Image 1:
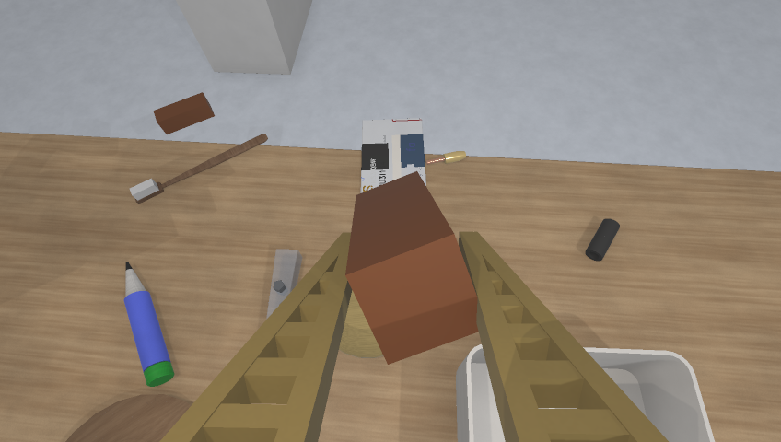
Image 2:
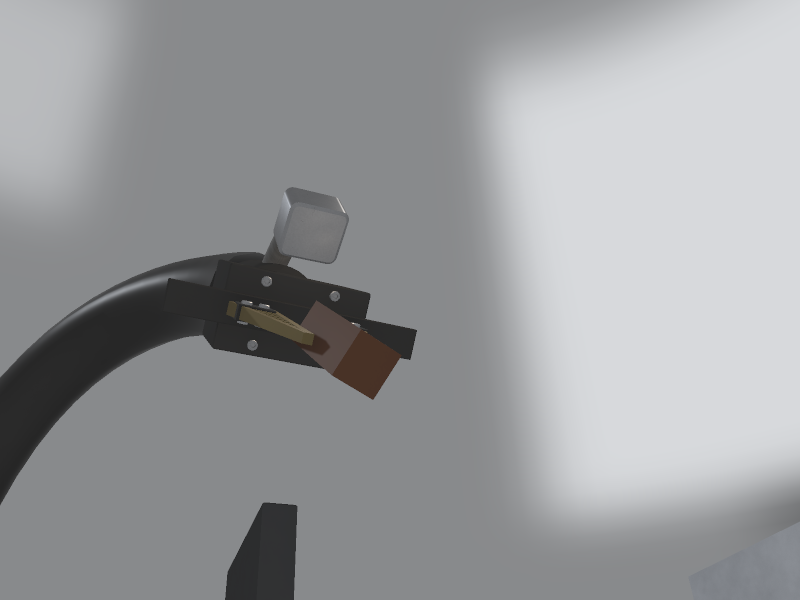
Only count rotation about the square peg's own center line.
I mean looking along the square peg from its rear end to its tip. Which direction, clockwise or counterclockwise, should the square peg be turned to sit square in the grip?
Clockwise
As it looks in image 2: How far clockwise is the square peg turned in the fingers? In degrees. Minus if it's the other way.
20
